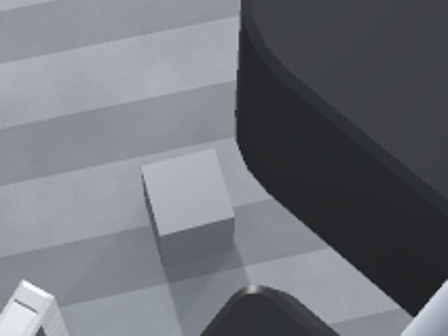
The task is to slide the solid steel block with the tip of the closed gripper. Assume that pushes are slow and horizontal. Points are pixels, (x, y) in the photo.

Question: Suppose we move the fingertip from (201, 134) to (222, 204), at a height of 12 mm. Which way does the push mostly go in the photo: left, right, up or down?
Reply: down

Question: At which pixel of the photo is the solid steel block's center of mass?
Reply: (188, 208)

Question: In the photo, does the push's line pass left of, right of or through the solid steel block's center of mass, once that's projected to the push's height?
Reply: Right of it

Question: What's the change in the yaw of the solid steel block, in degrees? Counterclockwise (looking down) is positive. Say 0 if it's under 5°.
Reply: -52
